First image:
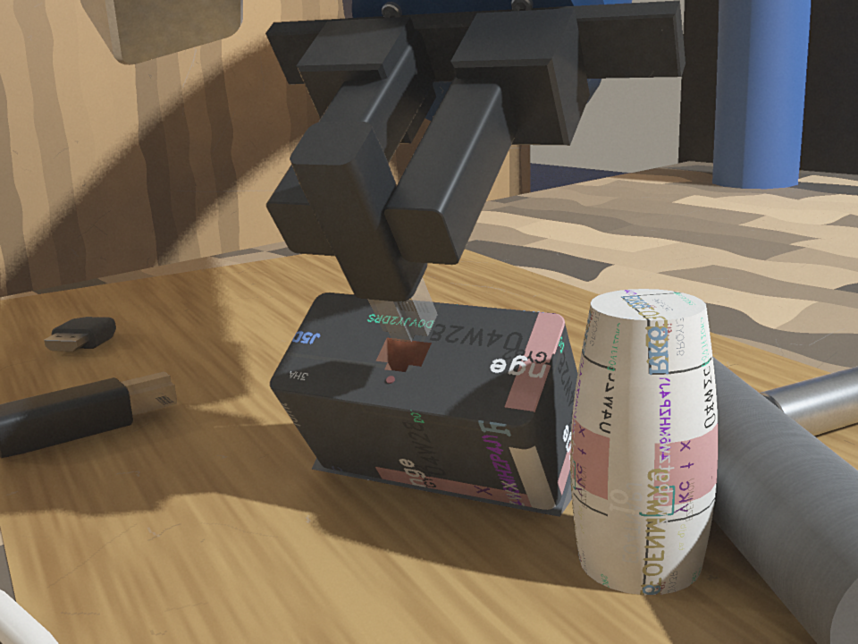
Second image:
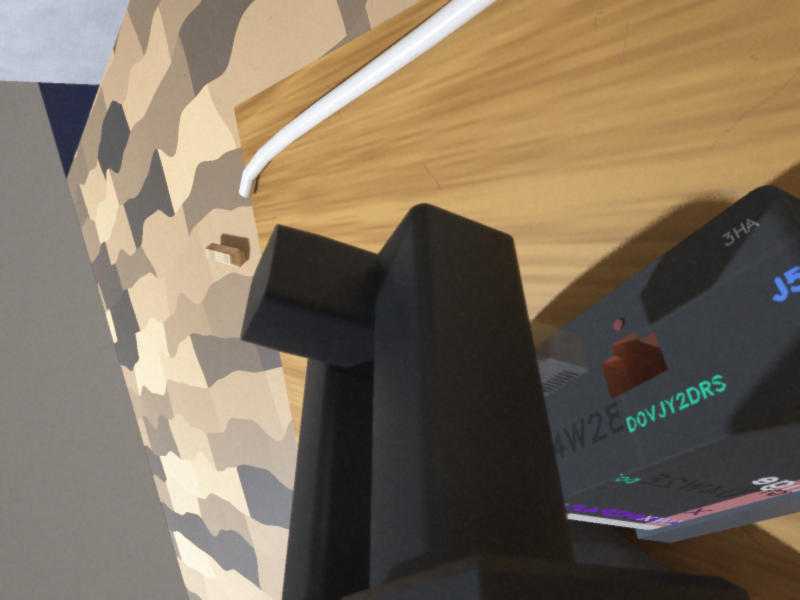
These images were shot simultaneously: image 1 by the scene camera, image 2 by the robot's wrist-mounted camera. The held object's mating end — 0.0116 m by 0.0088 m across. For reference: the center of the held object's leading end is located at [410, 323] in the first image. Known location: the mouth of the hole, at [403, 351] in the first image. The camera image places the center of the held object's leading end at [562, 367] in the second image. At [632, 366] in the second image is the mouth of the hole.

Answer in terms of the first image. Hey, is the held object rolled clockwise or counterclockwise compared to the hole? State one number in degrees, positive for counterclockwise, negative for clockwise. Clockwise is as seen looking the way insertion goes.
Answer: 0

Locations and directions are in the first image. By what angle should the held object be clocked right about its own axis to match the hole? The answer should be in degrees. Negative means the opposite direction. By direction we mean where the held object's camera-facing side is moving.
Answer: 0

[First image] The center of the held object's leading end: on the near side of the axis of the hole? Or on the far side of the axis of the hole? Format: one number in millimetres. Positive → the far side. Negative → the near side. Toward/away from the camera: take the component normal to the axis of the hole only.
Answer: -3

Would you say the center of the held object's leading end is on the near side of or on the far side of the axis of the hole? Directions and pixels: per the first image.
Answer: near side
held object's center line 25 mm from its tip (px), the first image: [377, 248]
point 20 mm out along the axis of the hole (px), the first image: [378, 297]
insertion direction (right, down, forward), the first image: [0.27, 0.64, 0.71]
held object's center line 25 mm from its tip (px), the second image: [439, 333]
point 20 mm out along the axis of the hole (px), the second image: [542, 339]
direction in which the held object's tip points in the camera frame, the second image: [0.89, 0.26, 0.38]
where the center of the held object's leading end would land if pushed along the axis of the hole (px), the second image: [609, 380]
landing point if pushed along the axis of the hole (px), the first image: [423, 353]
